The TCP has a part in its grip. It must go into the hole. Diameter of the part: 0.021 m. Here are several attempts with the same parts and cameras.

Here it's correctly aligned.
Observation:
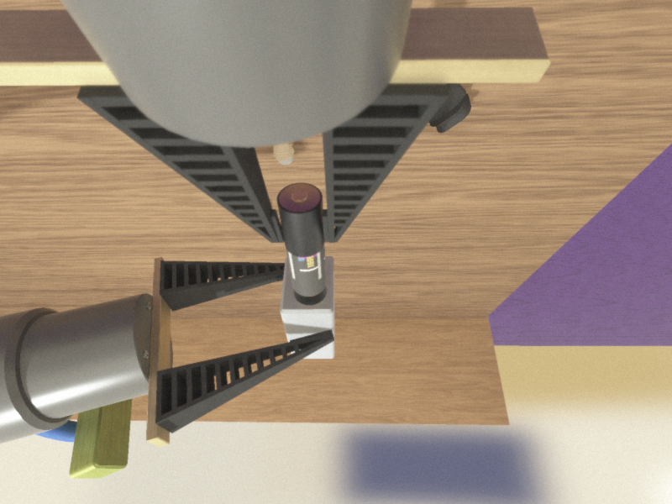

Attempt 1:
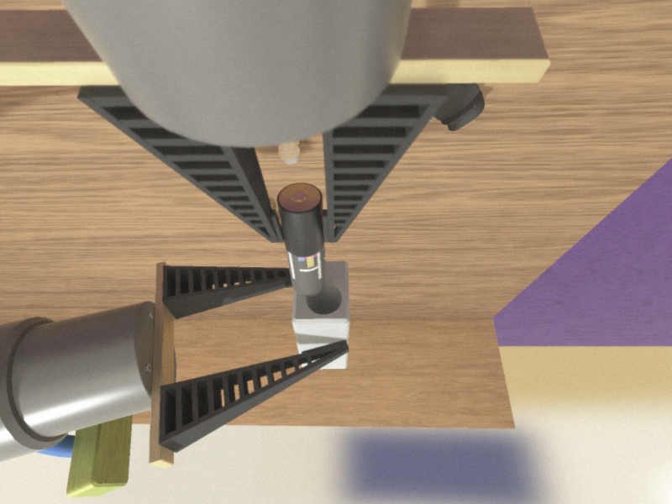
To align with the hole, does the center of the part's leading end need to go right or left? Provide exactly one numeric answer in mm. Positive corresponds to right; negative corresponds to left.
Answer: 8
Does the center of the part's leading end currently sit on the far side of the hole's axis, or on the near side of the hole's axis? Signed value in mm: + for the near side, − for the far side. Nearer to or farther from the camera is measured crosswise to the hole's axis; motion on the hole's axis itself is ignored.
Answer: -12
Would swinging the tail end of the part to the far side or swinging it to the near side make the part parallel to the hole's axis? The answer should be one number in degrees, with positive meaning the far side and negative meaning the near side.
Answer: 0
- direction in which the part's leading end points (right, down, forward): [0.00, 0.62, 0.78]

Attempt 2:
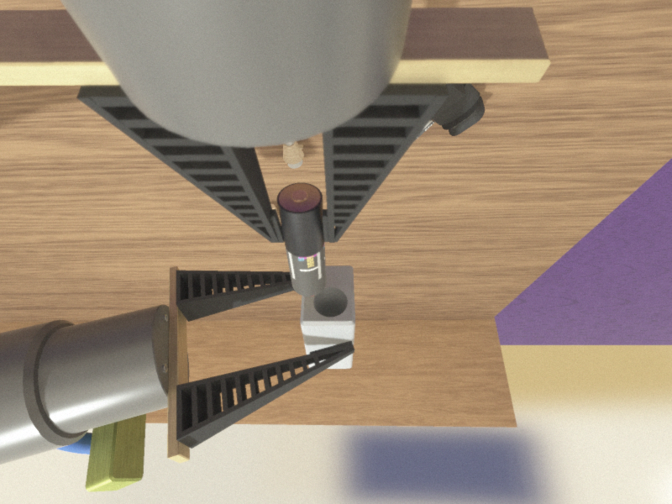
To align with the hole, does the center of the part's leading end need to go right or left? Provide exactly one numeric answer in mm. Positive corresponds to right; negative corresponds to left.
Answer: 12
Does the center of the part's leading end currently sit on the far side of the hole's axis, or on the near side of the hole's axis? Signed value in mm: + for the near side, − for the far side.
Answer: -9
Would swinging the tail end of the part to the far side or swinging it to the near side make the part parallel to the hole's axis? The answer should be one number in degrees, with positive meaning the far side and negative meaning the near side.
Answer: 0
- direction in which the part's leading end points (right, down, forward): [0.00, 0.62, 0.78]

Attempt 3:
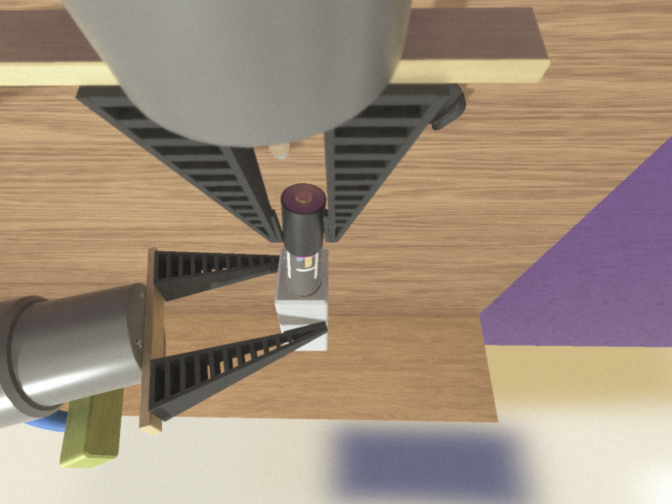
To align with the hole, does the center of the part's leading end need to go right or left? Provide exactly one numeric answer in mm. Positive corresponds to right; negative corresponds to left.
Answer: 1
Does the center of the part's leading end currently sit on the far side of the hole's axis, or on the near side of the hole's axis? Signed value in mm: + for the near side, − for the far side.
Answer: 4
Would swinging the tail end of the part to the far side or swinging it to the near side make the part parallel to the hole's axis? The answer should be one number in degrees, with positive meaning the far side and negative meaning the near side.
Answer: 1
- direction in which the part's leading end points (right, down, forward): [-0.08, 0.61, 0.79]

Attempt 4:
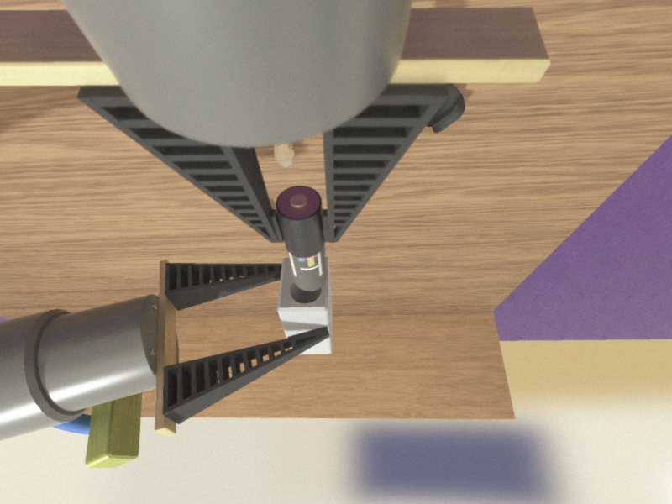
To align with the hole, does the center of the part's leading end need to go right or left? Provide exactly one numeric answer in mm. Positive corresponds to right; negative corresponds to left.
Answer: -4
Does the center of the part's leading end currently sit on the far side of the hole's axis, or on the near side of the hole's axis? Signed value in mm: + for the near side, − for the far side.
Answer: 4
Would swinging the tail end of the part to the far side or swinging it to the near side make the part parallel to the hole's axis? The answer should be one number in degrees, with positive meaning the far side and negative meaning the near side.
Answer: 6
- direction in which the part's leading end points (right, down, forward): [0.01, 0.54, 0.84]

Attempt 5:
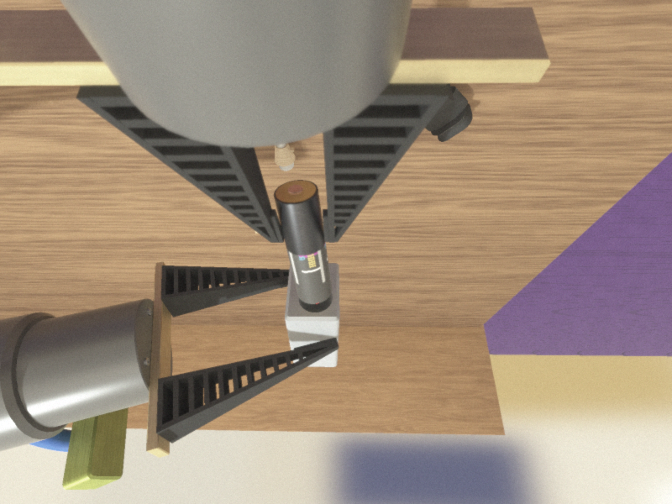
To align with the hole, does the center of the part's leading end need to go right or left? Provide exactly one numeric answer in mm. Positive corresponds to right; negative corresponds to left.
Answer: 0
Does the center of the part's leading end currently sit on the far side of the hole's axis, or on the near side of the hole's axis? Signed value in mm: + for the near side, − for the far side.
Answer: 2
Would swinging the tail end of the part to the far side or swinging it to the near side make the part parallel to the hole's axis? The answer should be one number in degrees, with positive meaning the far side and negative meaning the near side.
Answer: -9
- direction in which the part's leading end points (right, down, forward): [0.09, 0.74, 0.67]

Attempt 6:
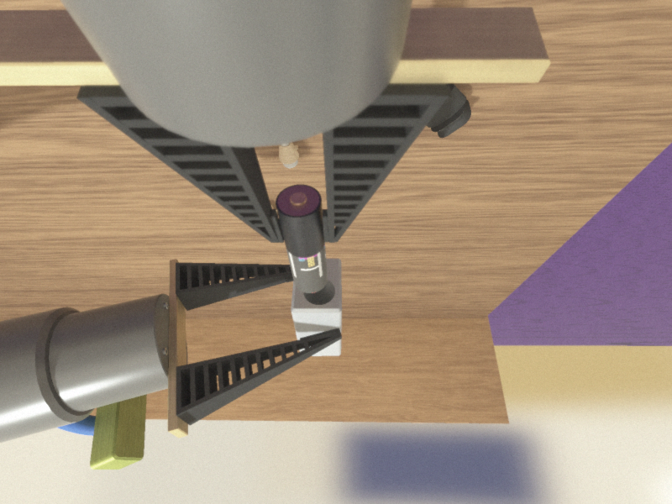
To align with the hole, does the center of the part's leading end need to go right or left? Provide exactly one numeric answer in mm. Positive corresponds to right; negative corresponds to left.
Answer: 5
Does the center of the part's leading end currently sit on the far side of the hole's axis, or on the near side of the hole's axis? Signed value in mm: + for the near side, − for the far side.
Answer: 3
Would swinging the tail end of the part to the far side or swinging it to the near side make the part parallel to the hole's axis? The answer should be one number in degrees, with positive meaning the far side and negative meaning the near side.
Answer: 4
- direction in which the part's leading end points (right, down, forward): [0.02, 0.57, 0.82]

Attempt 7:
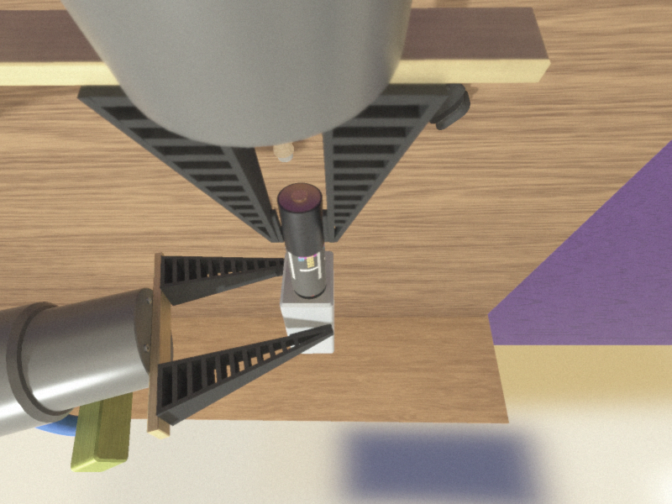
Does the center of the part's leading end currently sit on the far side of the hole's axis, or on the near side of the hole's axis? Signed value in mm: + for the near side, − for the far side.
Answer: 4
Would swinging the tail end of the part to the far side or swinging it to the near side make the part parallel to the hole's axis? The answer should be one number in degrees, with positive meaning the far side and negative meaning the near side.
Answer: 0
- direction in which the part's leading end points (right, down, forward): [0.00, 0.62, 0.78]
